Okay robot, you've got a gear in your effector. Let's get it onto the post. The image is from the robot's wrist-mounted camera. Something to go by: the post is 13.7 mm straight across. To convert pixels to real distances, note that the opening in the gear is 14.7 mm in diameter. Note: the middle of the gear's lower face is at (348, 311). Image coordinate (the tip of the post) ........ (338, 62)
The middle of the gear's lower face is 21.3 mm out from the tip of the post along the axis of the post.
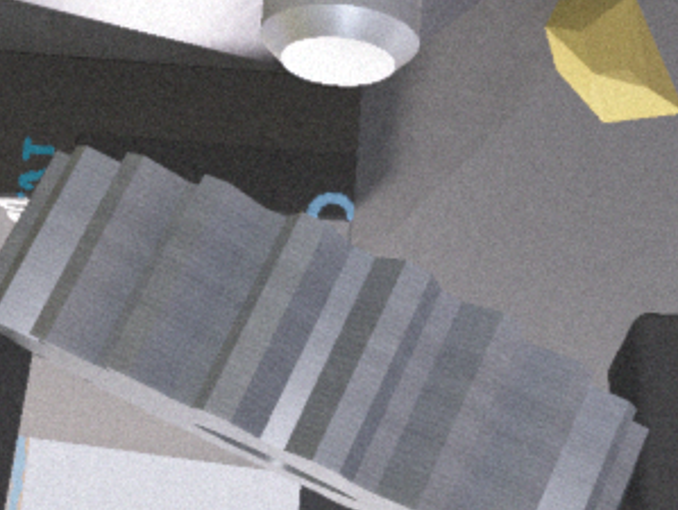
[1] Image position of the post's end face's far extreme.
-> (337, 84)
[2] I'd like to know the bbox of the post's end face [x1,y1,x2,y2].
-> [281, 37, 394, 84]
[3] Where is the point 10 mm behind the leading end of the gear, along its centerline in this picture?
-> (295, 420)
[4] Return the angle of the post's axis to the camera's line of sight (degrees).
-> 66°
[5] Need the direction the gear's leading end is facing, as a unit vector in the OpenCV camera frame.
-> [0.41, -0.88, 0.23]
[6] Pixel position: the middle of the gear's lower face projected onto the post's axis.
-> (321, 302)
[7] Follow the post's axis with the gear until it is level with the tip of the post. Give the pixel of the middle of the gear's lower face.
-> (363, 75)
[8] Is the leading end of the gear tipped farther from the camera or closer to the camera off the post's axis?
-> Closer
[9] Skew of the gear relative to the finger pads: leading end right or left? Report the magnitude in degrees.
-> Right, 22°
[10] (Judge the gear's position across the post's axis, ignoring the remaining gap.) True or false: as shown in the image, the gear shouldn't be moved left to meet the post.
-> False
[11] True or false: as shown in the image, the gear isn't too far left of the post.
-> True
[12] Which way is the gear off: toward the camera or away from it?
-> Away from the camera, 2.5 mm.
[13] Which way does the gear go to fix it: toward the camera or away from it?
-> Toward the camera, 2.5 mm.
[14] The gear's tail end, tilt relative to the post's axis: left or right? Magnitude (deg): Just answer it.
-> Left, 22°
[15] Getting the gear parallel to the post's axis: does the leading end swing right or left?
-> Left
